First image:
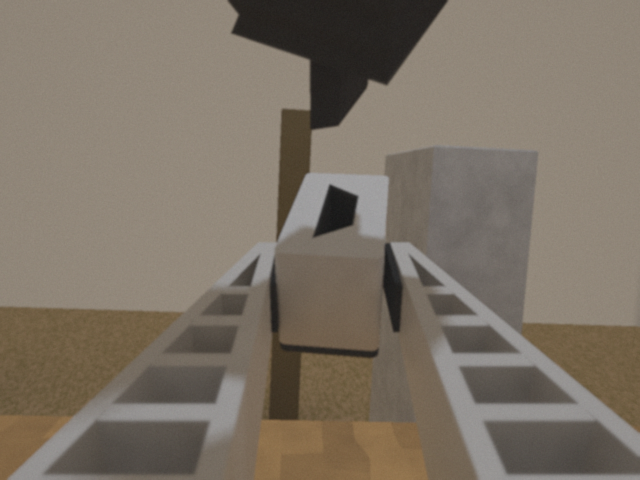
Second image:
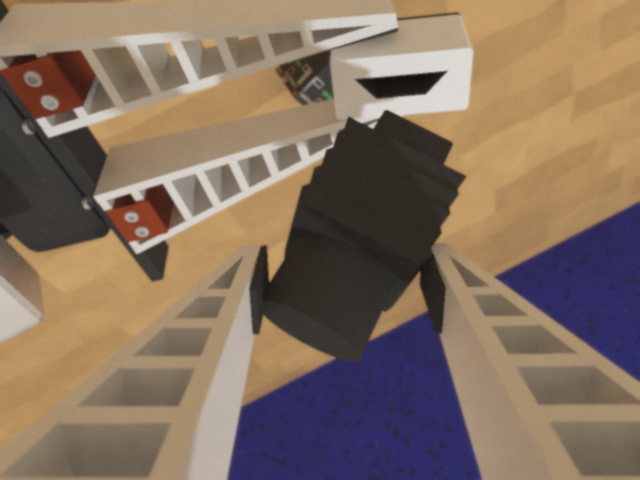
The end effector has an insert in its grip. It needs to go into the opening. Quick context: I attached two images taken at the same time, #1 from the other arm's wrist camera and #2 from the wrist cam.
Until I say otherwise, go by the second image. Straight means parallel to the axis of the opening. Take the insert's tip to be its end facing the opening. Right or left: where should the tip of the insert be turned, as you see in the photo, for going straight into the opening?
left

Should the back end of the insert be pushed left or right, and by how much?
Right, 25.6°

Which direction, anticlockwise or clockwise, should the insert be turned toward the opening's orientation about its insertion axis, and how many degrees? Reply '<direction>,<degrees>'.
anticlockwise,20.4

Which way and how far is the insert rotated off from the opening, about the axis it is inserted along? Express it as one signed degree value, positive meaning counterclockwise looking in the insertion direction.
-20.4°

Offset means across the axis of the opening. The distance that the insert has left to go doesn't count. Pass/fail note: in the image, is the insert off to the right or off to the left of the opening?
Off to the right

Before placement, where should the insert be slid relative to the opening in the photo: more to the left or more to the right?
It should be slid more to the left.

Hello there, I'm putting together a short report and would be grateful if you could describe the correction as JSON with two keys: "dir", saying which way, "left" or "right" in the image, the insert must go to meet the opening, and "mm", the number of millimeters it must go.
{"dir": "left", "mm": 3}

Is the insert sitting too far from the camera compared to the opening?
Yes

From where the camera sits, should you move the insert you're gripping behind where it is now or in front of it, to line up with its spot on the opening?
In front

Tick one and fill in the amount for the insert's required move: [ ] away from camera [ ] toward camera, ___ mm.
Toward camera, 1 mm
